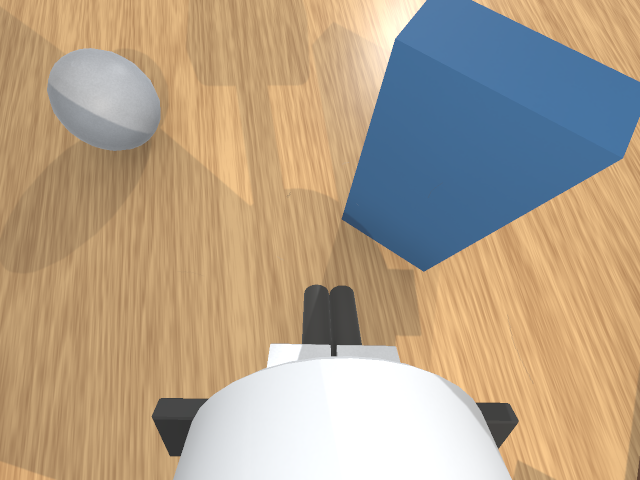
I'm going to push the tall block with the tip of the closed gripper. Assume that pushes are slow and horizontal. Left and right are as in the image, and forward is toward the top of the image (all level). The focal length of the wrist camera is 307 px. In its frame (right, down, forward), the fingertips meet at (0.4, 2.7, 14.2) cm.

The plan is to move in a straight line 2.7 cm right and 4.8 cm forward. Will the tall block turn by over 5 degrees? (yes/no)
yes

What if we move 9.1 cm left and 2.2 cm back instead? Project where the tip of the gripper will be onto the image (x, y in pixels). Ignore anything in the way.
(118, 347)

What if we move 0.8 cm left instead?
(311, 297)

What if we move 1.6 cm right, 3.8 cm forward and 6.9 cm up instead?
(400, 134)
